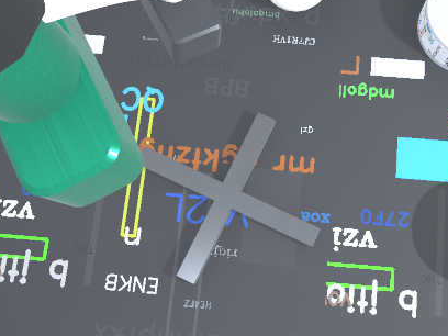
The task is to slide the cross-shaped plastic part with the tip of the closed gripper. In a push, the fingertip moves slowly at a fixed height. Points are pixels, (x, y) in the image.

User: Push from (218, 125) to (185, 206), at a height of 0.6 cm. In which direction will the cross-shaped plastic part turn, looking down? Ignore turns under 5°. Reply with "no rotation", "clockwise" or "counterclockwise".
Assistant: counterclockwise
